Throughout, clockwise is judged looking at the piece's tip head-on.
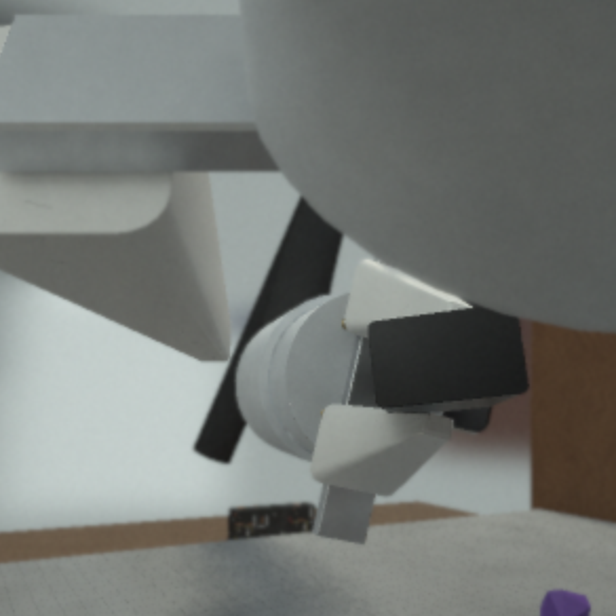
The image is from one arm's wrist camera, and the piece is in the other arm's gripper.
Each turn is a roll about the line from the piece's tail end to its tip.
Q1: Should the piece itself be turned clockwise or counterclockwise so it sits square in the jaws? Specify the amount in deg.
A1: 18° clockwise

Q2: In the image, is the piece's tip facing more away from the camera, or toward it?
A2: toward

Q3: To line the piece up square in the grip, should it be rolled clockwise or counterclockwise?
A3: clockwise
